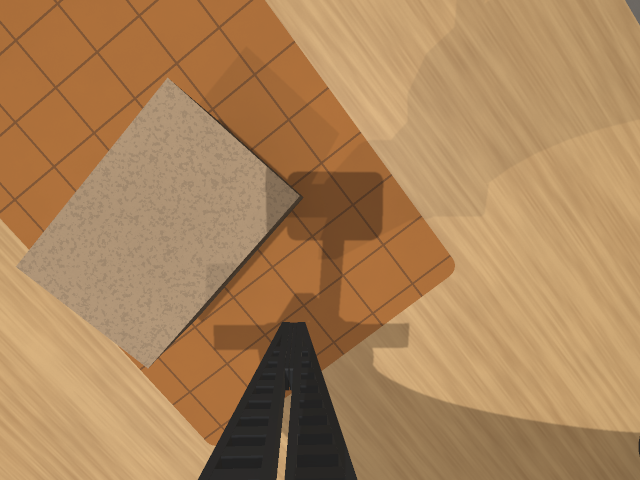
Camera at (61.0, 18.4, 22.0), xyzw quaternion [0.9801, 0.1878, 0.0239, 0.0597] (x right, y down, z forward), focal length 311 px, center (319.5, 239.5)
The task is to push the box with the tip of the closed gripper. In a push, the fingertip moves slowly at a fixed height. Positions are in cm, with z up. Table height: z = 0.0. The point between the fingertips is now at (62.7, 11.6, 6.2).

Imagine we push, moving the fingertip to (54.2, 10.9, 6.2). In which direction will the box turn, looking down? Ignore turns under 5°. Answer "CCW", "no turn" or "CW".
CW
